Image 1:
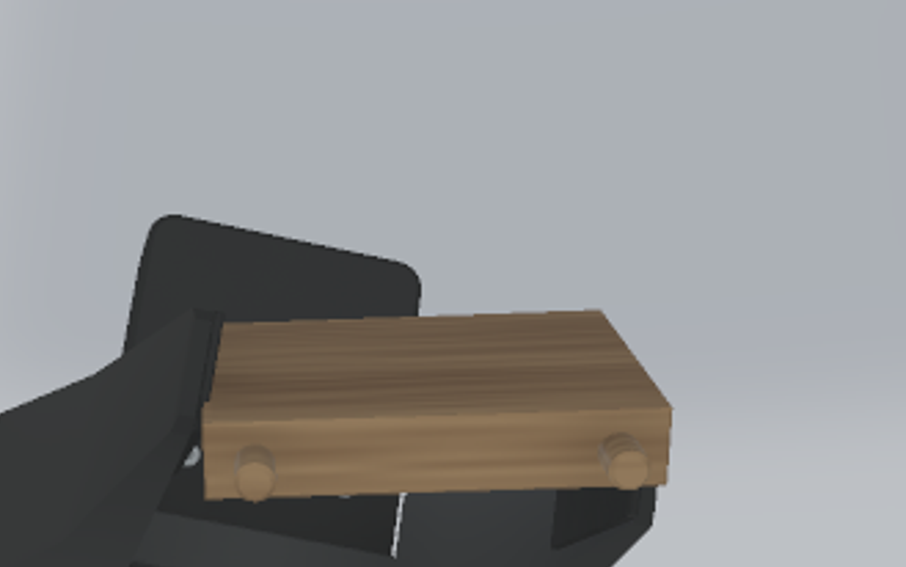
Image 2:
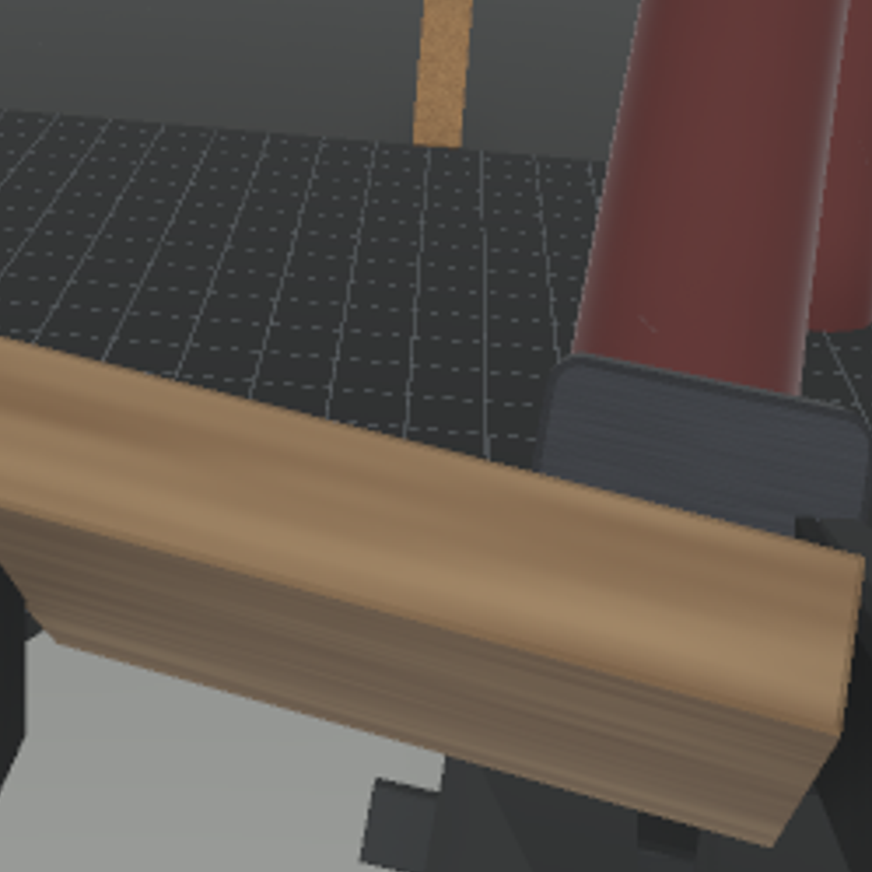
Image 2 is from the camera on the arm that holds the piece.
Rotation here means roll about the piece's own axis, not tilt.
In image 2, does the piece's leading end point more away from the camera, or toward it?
Away
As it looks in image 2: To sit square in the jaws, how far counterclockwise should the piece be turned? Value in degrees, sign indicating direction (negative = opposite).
15
